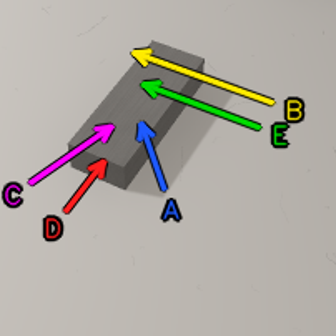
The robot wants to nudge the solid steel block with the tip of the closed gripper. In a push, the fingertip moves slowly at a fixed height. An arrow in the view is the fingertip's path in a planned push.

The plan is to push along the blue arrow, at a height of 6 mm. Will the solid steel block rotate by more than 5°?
Yes.
